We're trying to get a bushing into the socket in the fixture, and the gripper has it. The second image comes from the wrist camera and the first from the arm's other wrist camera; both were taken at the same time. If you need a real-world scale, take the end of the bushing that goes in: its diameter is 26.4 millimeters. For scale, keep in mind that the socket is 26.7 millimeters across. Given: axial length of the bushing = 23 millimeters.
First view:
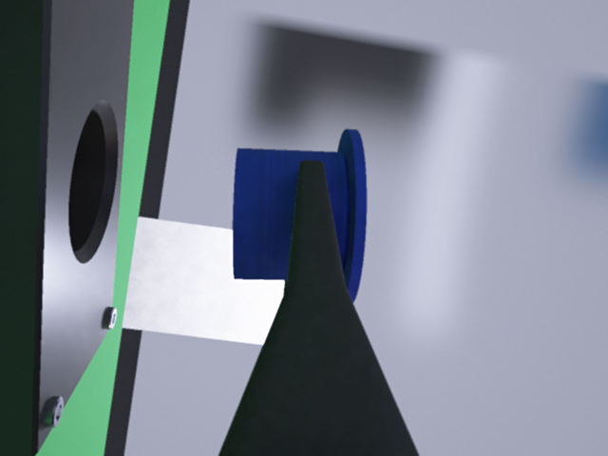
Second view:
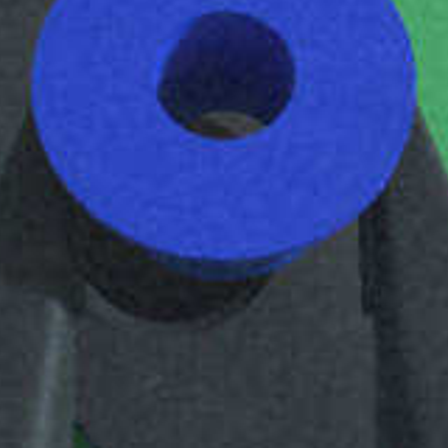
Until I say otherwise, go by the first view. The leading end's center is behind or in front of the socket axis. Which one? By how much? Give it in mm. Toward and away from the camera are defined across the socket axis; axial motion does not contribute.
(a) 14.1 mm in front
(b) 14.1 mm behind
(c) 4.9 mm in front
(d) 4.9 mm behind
d

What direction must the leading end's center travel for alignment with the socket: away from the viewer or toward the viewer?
toward

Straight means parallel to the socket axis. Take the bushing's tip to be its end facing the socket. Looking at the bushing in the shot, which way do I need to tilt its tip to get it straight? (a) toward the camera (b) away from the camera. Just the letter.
a

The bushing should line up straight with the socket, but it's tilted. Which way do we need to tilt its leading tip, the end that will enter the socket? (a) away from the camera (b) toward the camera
b

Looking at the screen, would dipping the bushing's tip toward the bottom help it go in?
No

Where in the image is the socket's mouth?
[96, 182]

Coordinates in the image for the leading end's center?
[236, 214]

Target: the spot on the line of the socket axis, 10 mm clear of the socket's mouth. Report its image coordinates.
[150, 190]

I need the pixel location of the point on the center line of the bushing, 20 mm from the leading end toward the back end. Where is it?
[335, 217]

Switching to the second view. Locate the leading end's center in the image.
[224, 165]

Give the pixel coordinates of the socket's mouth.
[169, 220]

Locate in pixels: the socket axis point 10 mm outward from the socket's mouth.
[171, 202]

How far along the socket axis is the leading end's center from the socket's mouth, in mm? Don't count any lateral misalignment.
26.5 mm

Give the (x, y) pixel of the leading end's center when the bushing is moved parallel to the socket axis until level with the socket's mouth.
[209, 221]

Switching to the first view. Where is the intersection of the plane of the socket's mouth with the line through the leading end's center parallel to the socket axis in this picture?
[101, 194]

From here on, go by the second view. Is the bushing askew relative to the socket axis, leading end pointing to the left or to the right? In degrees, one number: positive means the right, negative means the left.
+4
